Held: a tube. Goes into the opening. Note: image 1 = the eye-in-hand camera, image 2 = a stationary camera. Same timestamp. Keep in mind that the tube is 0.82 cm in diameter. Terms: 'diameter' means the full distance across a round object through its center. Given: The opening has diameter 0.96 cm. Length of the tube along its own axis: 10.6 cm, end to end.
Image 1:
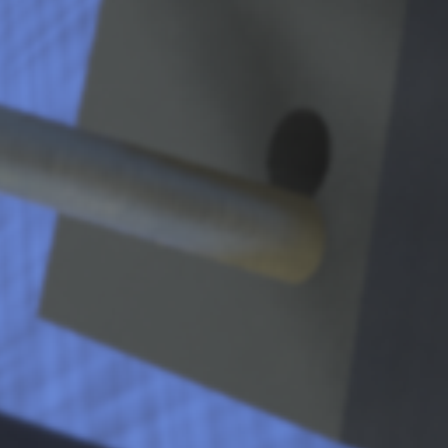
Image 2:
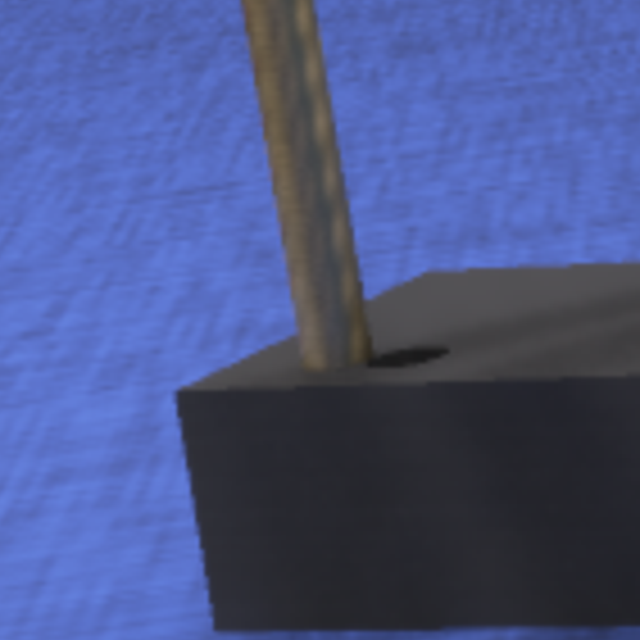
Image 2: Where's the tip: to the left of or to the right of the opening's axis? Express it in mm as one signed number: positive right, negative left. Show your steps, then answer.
Tip at (338, 362), opening at (407, 357)
Gap along the axis ≈ 0.3 mm
Pushed straight in, it lands at (339, 364)
Its miss has a component of 69.0 px left
Scale that way ≈ 8.9 px/mm
Offset = 69.0 / 8.9 = 7.8 mm
=> -7.8
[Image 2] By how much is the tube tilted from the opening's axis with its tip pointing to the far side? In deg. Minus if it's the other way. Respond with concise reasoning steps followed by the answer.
If it were straight, the tube would be seen about 78° from end-on
It's seen about 80° from end-on
Its back end leans 80 - 78 = 2° to the far side, so its tip points to the near side
=> -2
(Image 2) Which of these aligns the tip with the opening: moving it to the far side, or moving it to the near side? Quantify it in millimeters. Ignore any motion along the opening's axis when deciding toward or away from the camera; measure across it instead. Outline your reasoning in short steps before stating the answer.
Image 2: tip at (338, 362), opening at (407, 357)
Image 1: tip at (297, 238), opening at (298, 155)
Let g be the gap along the axis, d the offset away from image 2's camera, and s the offset to the right in image 2
s ≈ -7.8 mm
In image 2 it looks 0.8 mm out along the axis: 0.98 g + 0.21 d = 0.8
In image 1 it looks 7.5 mm across the axis (down is positive): 0.65 d - 0.76 s = 7.5
Solving: g = 0.3 mm, d = 2.4 mm
=> near side, 2.4 mm
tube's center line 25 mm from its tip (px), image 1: (47, 162)
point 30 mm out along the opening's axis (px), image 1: (11, 60)
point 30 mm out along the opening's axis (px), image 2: (366, 102)
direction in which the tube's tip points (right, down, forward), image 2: [0.14, 0.98, 0.12]
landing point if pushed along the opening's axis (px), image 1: (300, 239)
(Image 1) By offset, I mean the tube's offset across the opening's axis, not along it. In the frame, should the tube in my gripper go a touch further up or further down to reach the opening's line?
up
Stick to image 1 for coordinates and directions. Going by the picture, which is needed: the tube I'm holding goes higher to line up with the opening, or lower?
higher
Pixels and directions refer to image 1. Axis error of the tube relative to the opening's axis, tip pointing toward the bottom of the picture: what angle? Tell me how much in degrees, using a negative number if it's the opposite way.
-1
